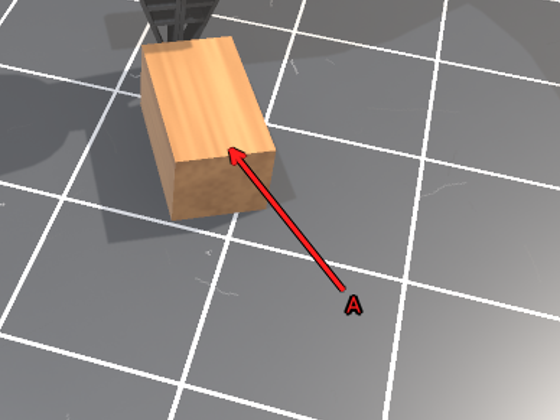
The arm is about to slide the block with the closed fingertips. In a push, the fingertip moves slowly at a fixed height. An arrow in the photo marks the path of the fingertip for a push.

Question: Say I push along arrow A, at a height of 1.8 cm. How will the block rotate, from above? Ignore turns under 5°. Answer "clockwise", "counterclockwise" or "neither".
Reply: neither
